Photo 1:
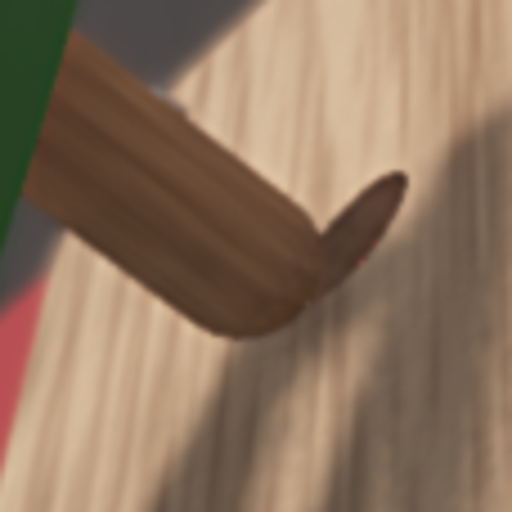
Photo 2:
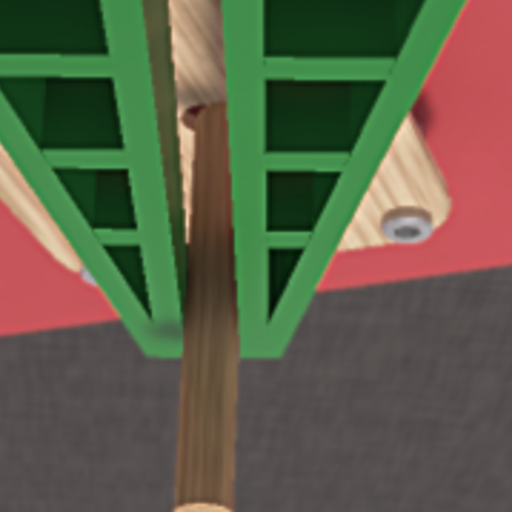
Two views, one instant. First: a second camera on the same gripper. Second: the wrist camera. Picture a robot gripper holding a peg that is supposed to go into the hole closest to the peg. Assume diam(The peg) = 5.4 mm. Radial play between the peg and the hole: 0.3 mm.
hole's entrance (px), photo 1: (349, 236)
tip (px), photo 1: (301, 305)
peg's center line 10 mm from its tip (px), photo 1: (88, 143)
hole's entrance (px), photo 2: (209, 119)
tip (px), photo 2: (221, 106)
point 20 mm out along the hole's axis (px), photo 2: (202, 288)
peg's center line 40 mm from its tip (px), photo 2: (205, 468)
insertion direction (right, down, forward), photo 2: [0.01, -0.88, 0.47]
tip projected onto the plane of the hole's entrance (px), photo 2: (221, 105)
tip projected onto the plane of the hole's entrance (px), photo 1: (304, 308)
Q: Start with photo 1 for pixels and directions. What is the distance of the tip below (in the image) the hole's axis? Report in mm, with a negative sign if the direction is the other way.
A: 2.9
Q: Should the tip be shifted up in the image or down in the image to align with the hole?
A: up
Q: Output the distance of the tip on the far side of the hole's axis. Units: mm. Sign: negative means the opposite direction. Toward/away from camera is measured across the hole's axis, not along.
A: -1.2
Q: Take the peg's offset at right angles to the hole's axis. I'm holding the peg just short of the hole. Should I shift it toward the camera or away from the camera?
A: I should shift it away from the camera.
